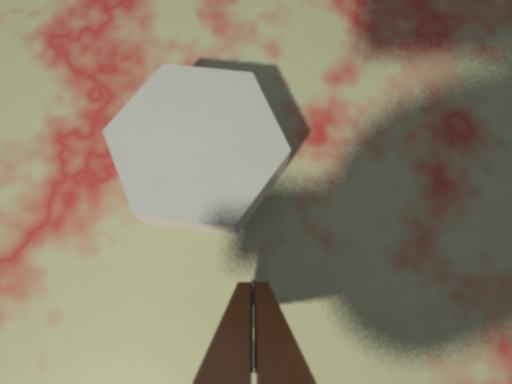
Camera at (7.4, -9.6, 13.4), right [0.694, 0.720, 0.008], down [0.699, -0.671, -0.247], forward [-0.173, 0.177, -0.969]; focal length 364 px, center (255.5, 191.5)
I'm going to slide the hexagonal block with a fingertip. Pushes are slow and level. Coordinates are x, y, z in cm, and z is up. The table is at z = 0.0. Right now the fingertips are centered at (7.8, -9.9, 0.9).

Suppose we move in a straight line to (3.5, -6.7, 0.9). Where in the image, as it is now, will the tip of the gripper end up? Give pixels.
(235, 146)

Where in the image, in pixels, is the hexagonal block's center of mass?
(200, 151)

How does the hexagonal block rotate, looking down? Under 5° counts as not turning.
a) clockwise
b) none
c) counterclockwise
c
